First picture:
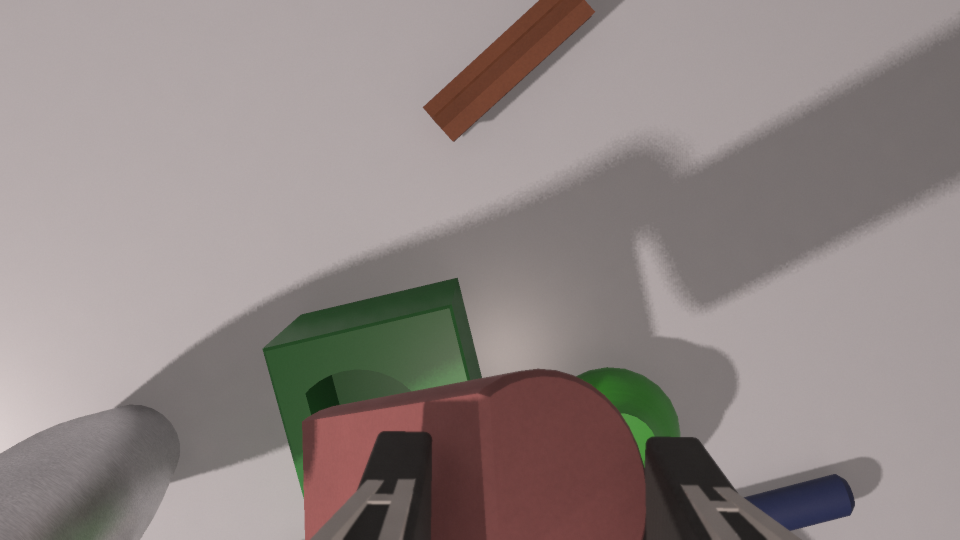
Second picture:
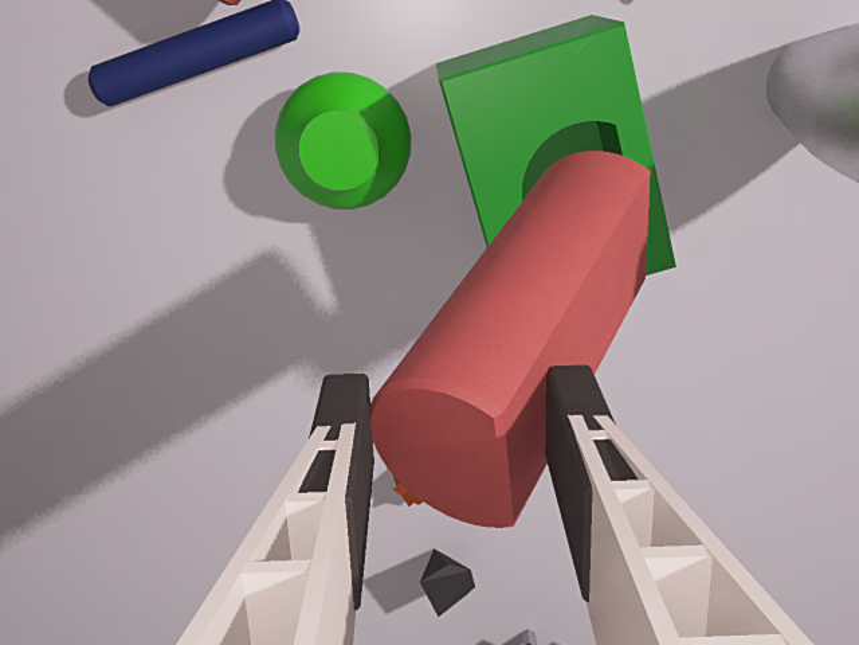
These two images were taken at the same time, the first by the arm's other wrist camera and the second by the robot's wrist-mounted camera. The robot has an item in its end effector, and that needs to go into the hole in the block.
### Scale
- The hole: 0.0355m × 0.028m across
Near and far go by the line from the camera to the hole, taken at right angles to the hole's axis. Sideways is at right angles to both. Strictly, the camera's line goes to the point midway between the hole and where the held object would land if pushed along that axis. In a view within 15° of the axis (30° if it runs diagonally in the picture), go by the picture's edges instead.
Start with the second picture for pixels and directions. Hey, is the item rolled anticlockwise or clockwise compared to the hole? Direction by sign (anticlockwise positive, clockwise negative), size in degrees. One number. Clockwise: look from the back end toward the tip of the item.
-15

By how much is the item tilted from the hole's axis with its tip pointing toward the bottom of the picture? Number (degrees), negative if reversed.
-19

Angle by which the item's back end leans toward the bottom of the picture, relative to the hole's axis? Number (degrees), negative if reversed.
19

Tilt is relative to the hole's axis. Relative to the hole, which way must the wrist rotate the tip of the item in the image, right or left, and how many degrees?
Left, 28 degrees

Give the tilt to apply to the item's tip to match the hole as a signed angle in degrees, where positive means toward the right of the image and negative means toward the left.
-28°

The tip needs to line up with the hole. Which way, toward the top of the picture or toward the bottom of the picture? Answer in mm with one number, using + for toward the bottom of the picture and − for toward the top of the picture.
0.5

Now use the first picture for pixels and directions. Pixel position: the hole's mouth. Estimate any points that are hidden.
(360, 439)

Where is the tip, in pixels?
(347, 488)

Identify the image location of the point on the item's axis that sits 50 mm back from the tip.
(454, 492)

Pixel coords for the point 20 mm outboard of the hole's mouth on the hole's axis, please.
(348, 468)

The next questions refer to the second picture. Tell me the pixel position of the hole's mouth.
(589, 189)

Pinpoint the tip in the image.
(606, 217)

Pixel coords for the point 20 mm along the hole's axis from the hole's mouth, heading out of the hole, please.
(604, 208)

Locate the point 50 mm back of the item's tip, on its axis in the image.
(520, 353)

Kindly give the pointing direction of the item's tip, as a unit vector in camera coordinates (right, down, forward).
[0.46, -0.60, 0.65]

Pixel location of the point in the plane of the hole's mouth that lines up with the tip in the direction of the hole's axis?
(583, 188)

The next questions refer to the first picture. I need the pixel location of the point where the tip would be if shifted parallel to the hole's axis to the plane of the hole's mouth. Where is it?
(366, 442)
